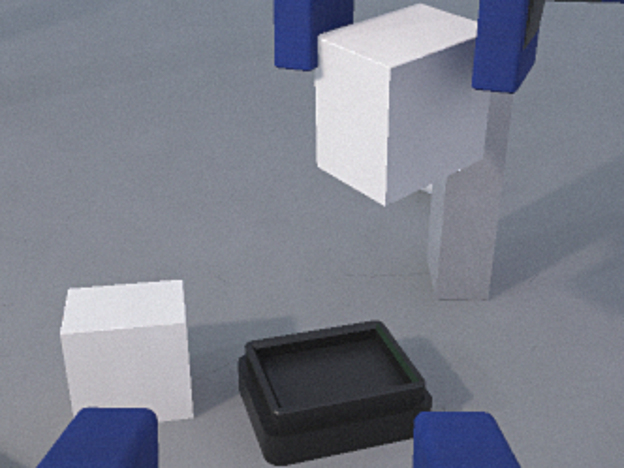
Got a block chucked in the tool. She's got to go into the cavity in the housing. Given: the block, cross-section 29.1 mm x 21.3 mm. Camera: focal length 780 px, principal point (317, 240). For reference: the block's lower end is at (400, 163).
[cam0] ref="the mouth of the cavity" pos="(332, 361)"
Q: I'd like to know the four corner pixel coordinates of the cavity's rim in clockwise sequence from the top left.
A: (255, 345), (375, 325), (413, 379), (282, 404)
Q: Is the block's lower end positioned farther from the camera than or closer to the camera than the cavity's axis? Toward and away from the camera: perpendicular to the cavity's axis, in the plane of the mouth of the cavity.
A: closer
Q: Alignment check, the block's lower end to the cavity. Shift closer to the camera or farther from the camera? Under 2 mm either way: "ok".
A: farther
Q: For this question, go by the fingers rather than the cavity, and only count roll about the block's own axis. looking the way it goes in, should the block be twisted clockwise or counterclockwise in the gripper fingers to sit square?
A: counterclockwise
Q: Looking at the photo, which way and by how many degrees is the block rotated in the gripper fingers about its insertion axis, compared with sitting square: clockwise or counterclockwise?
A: clockwise, 29°
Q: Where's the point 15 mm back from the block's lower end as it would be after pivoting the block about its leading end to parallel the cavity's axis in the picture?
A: (404, 95)
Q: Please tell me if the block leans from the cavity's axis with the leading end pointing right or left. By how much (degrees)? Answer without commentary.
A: 1° right
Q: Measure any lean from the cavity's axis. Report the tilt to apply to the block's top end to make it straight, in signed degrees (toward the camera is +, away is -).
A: -9°
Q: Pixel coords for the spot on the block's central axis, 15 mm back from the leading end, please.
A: (403, 99)
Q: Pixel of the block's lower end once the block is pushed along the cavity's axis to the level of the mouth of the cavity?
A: (387, 375)
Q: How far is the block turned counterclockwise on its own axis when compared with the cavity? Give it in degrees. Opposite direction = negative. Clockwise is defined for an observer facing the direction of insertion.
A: 22
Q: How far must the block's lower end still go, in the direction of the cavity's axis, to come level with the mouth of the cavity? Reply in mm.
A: 56.0 mm
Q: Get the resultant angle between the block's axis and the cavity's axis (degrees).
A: 9
